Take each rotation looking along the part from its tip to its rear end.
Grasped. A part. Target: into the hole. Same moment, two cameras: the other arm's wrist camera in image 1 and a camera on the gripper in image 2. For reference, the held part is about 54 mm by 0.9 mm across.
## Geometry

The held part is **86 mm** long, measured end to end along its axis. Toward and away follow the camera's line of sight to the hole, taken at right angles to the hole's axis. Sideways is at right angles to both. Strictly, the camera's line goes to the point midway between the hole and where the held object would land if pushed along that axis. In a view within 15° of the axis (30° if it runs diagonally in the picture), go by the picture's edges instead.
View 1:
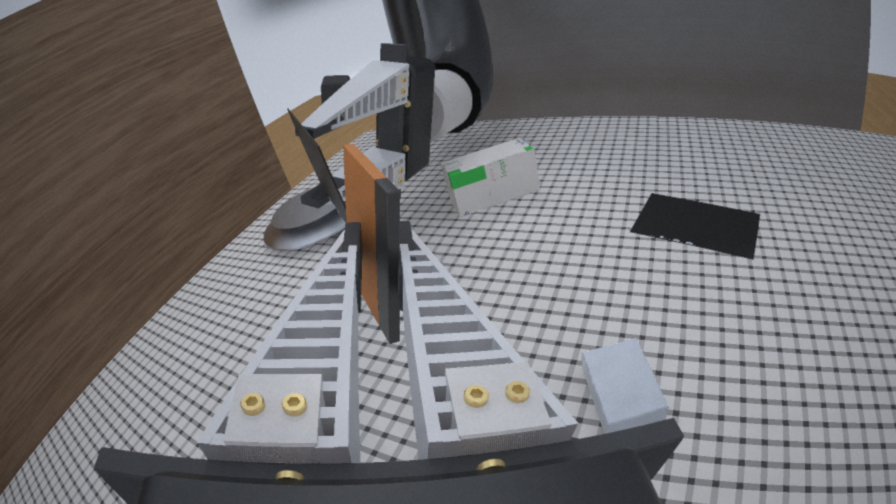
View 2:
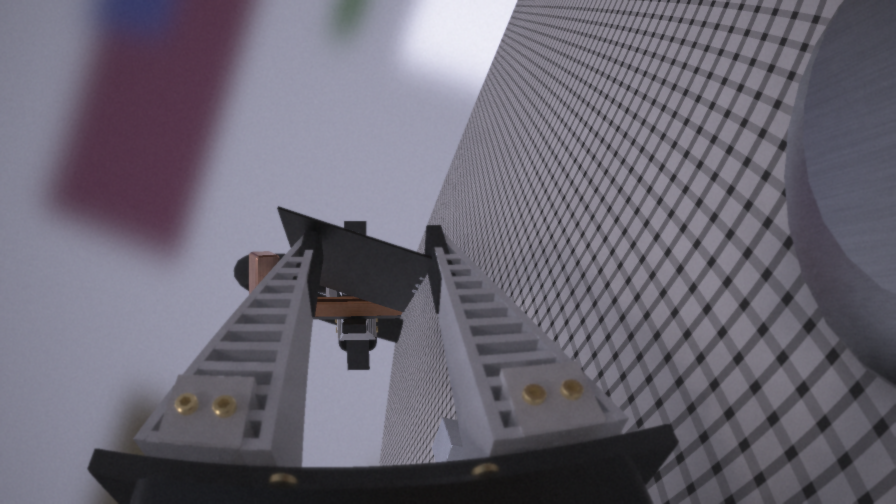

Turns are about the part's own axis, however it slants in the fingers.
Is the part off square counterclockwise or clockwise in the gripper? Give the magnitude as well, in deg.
counterclockwise, 19 degrees
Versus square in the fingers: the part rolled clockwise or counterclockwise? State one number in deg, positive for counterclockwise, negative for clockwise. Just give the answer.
19
